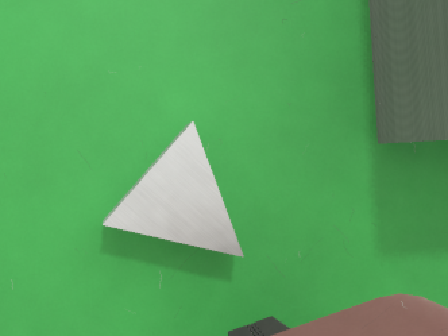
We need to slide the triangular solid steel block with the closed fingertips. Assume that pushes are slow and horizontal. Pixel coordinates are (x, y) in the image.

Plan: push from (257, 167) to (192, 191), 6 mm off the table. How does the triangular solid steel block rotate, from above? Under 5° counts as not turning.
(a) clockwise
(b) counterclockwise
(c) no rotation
c
